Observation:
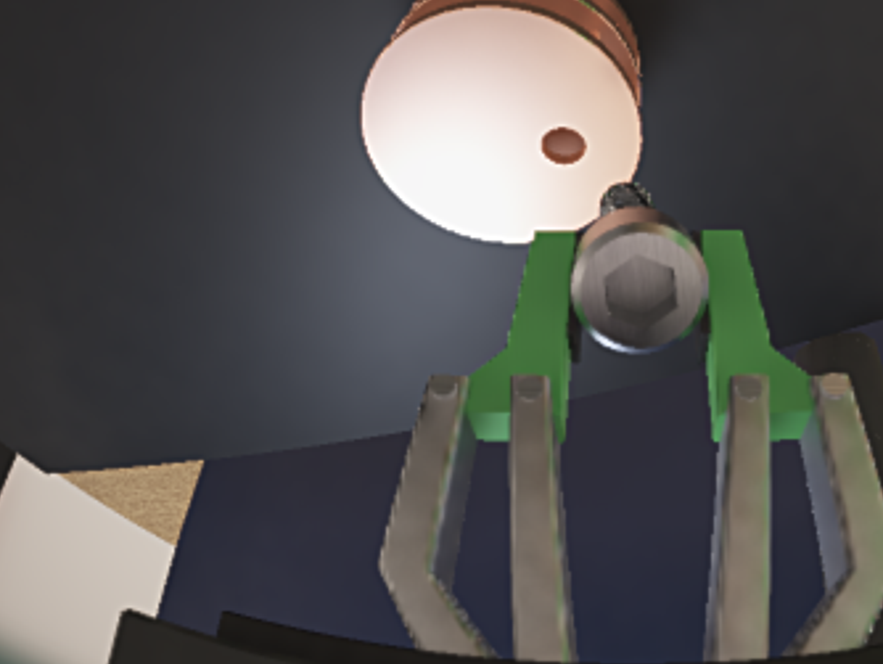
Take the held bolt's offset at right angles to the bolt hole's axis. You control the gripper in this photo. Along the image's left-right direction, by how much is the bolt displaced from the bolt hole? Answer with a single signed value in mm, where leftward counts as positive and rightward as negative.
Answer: -21.3 mm
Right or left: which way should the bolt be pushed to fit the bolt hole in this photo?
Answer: It should be pushed to the left.
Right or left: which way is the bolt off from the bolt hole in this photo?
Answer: It's off to the right.
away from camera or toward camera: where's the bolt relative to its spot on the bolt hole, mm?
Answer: toward camera, 8.0 mm
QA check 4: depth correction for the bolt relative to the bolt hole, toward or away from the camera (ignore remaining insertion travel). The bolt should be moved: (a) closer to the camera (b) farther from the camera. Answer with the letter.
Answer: b
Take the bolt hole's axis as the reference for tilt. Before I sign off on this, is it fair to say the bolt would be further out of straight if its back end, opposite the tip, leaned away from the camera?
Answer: No
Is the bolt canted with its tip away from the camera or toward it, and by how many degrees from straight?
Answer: Tip away from the camera, 31°
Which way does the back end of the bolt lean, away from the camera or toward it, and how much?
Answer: Toward the camera, 31 degrees.
